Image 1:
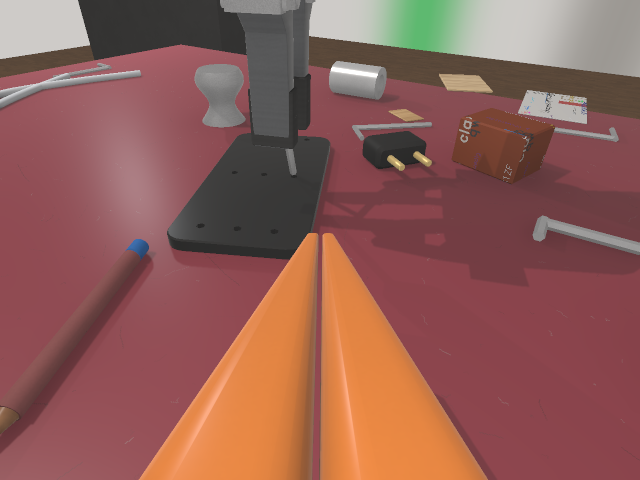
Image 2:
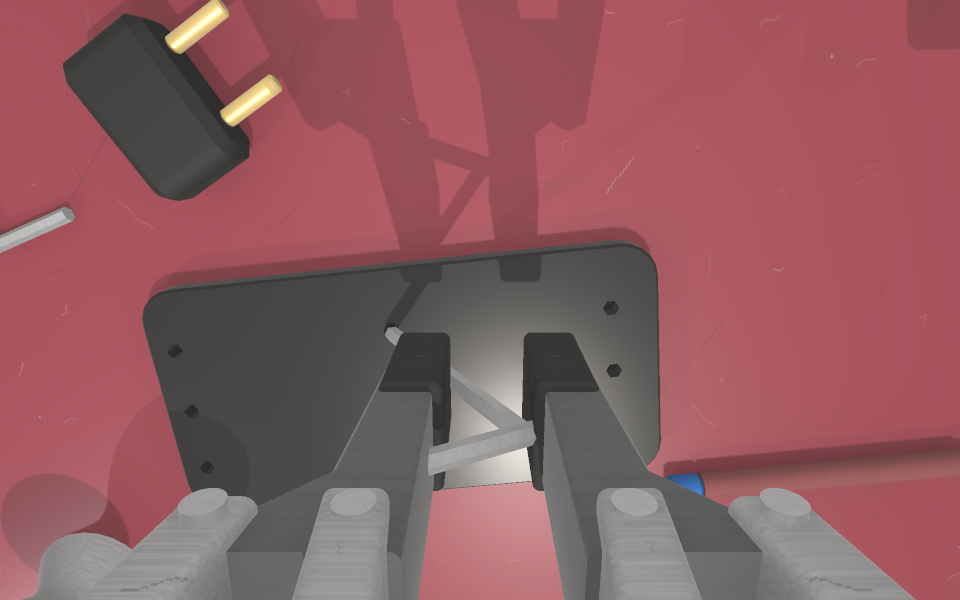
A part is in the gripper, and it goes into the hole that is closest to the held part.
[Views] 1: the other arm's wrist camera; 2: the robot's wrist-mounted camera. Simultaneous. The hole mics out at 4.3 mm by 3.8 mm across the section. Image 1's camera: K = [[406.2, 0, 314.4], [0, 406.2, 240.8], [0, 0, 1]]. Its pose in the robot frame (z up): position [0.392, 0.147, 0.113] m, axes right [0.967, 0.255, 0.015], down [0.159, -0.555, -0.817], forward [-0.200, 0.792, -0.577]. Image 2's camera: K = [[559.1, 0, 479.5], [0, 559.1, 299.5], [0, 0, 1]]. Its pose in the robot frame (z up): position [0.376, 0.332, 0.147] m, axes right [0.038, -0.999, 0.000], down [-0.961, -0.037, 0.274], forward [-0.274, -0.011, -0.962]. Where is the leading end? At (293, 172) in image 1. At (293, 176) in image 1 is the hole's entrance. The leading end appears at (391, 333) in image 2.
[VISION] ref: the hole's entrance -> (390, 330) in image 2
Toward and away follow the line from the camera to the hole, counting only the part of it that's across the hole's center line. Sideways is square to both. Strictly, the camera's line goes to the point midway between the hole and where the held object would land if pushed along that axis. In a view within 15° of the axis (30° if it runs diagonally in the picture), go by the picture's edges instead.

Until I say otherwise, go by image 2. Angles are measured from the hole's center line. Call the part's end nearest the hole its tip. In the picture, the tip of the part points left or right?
left

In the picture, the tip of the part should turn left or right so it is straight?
right

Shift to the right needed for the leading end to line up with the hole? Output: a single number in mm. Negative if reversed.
-0.6

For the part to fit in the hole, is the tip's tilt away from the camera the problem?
Yes

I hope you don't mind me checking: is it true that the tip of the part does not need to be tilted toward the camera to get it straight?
No

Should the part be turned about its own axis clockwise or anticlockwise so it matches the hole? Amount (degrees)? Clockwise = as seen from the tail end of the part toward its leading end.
6° anticlockwise

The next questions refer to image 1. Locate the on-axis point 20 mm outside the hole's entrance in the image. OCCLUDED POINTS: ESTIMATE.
(293, 143)

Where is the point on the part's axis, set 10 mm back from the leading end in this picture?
(291, 162)

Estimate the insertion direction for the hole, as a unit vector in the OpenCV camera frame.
[-0.02, 0.82, 0.58]

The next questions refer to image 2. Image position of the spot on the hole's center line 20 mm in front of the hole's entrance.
(377, 358)

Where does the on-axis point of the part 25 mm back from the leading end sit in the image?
(430, 362)

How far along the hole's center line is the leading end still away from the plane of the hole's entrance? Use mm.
2.6 mm

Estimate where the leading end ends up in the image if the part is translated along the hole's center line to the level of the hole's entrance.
(393, 329)

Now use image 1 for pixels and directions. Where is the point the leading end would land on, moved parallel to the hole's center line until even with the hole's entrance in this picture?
(293, 176)
